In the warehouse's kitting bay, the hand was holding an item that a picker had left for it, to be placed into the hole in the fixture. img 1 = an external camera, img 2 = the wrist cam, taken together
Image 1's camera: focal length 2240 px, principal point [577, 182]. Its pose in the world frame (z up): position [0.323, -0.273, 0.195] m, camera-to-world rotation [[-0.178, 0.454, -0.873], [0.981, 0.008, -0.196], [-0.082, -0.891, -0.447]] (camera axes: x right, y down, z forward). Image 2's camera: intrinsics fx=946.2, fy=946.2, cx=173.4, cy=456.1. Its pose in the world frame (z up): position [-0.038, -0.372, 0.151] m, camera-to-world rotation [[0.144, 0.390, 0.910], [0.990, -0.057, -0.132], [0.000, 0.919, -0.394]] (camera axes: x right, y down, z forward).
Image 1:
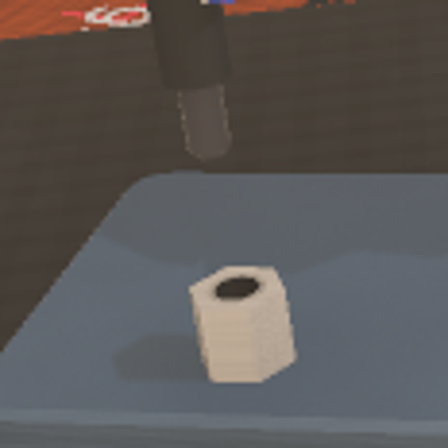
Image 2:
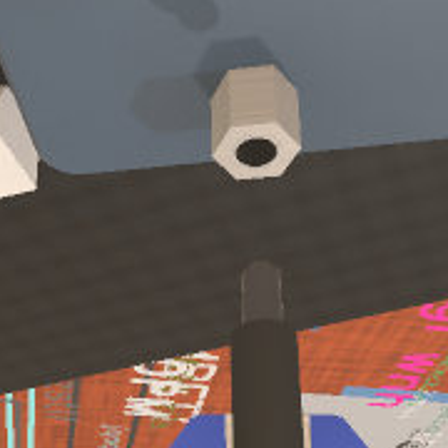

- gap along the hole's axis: 20.5 mm
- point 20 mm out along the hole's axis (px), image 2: [261, 263]
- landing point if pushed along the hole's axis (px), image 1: [234, 291]
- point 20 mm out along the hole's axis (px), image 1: [213, 154]
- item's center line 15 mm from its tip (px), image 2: [264, 362]
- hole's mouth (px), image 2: [256, 152]
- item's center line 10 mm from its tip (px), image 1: [198, 82]
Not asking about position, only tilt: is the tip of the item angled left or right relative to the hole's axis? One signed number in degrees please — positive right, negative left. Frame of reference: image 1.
0
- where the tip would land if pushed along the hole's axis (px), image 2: [255, 155]
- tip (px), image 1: [210, 153]
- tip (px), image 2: [260, 269]
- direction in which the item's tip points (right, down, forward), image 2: [0.00, -0.92, 0.39]
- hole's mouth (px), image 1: [236, 288]
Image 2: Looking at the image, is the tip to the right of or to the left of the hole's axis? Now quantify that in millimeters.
left, 0.1 mm
